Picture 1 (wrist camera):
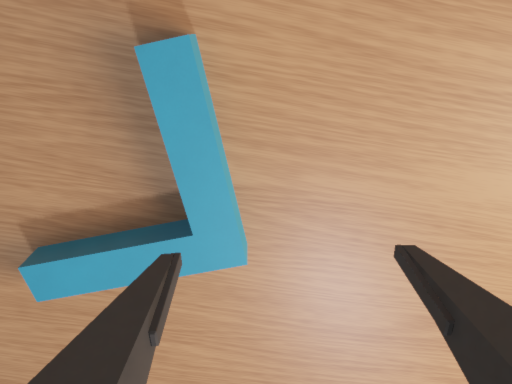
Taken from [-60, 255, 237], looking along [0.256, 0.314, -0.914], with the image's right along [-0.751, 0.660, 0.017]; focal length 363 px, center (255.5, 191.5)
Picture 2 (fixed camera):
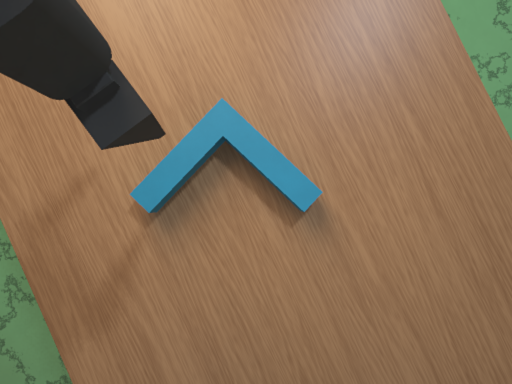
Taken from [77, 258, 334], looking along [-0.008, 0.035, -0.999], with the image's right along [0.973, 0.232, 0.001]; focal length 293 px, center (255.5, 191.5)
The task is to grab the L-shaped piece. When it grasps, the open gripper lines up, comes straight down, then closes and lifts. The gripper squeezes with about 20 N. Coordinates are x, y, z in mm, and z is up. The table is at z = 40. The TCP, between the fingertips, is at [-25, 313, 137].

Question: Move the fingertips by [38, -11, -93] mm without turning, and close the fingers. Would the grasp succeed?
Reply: Yes.

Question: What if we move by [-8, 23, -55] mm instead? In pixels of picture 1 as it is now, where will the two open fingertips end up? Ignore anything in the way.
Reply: [248, 211] and [392, 206]

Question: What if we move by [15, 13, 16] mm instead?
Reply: [170, 341] and [395, 333]

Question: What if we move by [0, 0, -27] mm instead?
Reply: [193, 218] and [368, 212]

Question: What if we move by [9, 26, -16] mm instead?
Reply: [220, 289] and [395, 283]

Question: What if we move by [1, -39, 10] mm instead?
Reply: [66, 189] and [323, 180]

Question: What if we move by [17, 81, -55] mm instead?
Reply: [284, 310] and [410, 305]
